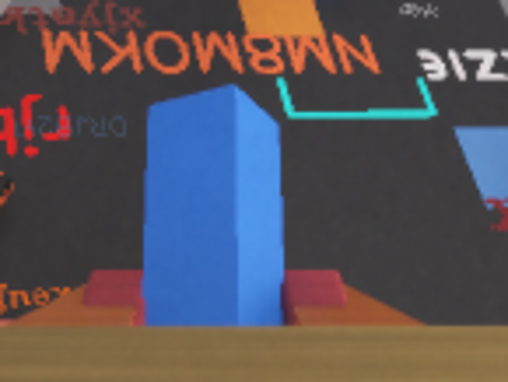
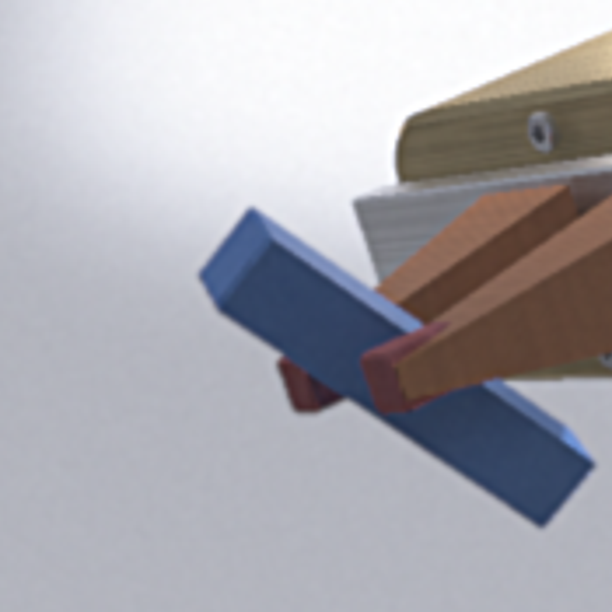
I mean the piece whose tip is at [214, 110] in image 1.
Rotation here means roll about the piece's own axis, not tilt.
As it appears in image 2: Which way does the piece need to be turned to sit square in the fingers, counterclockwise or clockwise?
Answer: Counterclockwise

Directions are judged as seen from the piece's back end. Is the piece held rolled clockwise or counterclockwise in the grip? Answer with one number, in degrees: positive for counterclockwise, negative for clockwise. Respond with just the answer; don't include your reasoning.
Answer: 28

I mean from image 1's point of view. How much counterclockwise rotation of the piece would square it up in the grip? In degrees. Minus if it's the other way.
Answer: -28
